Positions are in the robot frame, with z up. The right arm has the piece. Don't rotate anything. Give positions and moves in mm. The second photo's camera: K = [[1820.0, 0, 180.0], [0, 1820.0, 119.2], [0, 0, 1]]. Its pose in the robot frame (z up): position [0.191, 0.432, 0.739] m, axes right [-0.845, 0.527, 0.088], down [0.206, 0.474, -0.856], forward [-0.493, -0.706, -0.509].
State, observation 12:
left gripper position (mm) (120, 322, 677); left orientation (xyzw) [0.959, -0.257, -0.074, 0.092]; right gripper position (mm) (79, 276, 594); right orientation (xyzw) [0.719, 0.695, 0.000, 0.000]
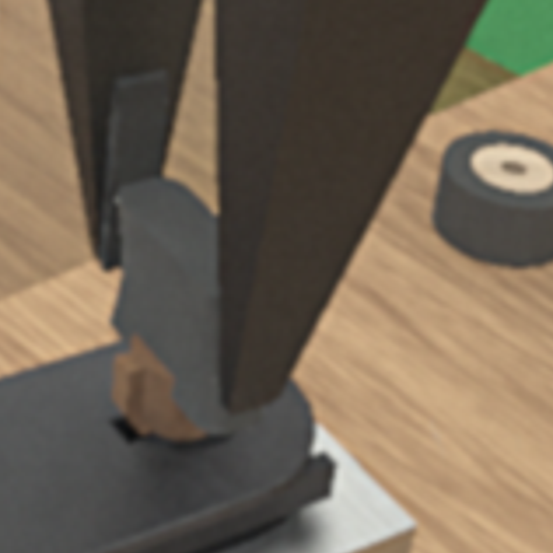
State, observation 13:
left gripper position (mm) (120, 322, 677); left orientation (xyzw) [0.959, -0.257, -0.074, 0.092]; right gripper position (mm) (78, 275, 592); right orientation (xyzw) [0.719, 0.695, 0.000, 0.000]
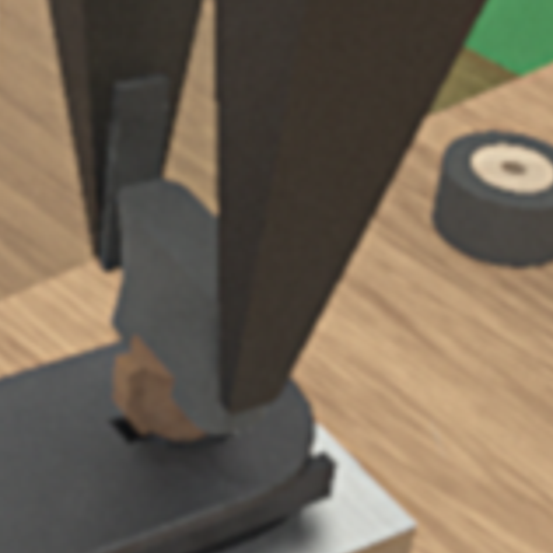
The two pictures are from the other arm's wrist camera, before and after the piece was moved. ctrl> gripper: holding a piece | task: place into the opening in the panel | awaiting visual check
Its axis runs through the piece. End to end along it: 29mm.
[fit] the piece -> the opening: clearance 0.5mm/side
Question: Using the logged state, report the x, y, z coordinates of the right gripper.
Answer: (78, 275, 592)
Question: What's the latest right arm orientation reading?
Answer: [0.719, 0.695, 0.000, 0.000]
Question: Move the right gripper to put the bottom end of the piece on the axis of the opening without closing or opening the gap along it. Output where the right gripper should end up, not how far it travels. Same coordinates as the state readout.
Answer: (76, 273, 592)
